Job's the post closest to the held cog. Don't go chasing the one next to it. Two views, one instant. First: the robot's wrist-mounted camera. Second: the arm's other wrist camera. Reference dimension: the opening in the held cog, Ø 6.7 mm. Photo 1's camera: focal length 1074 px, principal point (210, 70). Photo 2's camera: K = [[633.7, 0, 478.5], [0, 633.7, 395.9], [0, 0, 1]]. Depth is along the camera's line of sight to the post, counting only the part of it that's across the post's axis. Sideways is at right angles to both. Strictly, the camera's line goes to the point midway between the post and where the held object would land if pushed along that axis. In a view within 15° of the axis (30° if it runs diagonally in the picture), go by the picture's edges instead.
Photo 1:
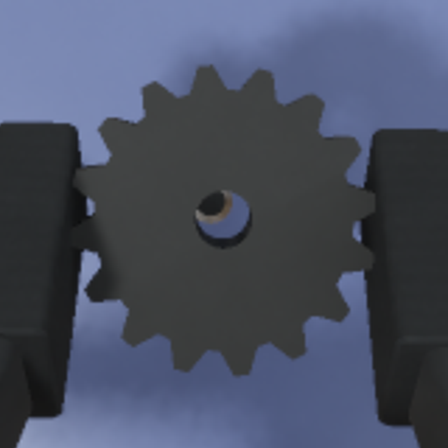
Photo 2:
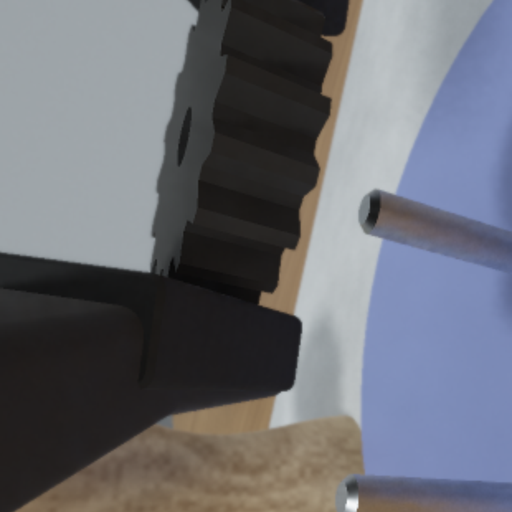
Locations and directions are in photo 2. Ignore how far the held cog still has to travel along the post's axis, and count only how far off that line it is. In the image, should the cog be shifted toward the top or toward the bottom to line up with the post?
Toward the bottom
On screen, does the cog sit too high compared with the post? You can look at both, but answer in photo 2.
Yes
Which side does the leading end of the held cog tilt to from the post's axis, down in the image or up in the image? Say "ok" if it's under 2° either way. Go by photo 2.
ok
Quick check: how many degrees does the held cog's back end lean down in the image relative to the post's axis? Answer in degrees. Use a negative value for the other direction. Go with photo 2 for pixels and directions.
-1
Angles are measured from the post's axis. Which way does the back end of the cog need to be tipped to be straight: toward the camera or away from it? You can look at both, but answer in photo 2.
The back end needs to be tipped away from the camera.
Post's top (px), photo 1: (210, 201)
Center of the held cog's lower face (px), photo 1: (222, 211)
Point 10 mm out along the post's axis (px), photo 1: (209, 203)
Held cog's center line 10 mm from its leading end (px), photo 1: (223, 219)
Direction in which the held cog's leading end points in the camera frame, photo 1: [0.00, 0.04, 1.00]
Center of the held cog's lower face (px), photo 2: (272, 166)
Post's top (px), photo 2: (364, 209)
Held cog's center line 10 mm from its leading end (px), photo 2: (185, 137)
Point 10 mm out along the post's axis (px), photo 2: (290, 187)
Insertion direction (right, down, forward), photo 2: [0.83, 0.12, 0.54]
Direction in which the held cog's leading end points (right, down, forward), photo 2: [0.81, 0.12, 0.58]
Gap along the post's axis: 12.8 mm
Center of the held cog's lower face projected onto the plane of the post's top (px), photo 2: (368, 196)
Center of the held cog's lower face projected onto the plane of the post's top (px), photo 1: (222, 207)
